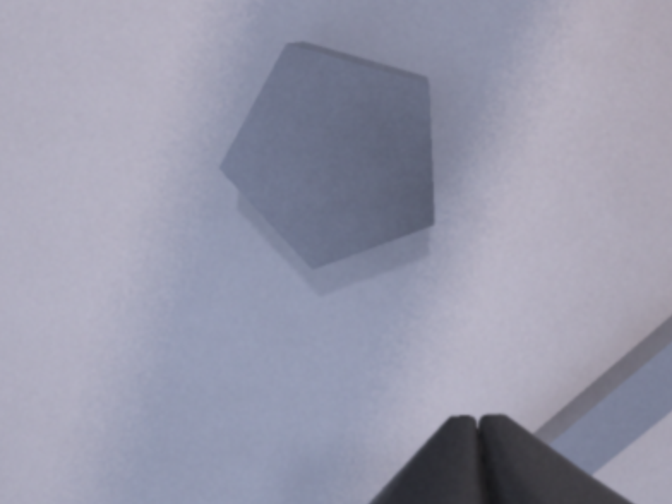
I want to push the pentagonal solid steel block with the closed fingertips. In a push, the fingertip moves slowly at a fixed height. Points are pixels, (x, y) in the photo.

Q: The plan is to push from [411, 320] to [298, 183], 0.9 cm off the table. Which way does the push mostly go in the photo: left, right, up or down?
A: up

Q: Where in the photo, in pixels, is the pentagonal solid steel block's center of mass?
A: [341, 153]

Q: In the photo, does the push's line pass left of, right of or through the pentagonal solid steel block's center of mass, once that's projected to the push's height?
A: Left of it

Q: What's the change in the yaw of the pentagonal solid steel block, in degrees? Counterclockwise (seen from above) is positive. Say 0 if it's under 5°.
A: -29
